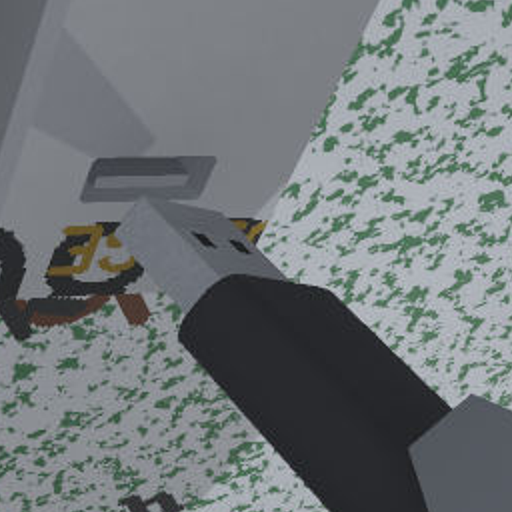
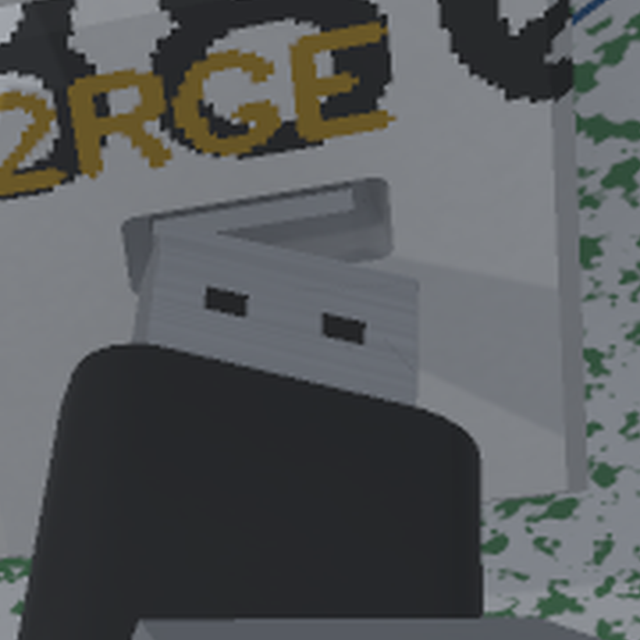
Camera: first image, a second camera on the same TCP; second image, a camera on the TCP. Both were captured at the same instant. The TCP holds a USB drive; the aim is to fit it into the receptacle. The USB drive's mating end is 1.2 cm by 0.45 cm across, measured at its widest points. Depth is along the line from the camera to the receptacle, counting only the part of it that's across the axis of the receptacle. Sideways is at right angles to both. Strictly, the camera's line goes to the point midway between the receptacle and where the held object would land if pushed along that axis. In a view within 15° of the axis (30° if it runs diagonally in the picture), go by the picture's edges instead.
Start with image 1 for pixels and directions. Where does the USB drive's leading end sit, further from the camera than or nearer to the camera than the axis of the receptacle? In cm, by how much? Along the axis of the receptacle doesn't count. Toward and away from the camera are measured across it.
Further, 0.05 cm
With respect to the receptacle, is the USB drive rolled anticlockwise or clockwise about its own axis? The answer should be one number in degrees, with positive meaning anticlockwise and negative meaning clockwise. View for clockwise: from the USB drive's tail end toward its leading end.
-21
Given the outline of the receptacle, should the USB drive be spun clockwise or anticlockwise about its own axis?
Anticlockwise
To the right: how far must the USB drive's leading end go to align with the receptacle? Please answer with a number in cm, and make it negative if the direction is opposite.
0.07
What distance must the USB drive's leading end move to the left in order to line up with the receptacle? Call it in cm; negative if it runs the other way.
-0.07
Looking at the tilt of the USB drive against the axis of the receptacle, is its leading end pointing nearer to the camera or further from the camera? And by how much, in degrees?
Nearer, 8°
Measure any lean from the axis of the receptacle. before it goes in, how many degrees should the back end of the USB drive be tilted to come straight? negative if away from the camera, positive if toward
+8°
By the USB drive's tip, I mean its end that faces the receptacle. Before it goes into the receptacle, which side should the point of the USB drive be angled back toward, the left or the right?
It should be angled back toward the right.
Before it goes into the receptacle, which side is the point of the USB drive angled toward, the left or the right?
It's angled toward the left.
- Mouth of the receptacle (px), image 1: (148, 179)
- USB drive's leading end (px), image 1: (167, 222)
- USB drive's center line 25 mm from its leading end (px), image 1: (361, 425)
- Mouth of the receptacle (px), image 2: (255, 238)
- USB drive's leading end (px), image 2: (276, 281)
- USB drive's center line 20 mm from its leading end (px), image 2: (252, 545)
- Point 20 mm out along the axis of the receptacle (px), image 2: (332, 480)
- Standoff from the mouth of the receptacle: 0.52 cm
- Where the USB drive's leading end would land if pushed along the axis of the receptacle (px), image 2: (258, 224)
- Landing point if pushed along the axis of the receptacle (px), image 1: (143, 186)
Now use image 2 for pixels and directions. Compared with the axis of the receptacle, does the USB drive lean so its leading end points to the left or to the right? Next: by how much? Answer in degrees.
Right, 12°
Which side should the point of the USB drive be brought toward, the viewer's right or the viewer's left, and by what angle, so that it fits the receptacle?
The viewer's left, 12°
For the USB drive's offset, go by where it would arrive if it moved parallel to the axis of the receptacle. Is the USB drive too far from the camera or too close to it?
Too close to the camera, by 0.8 mm.
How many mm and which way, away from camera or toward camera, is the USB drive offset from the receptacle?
0.8 mm toward the camera.
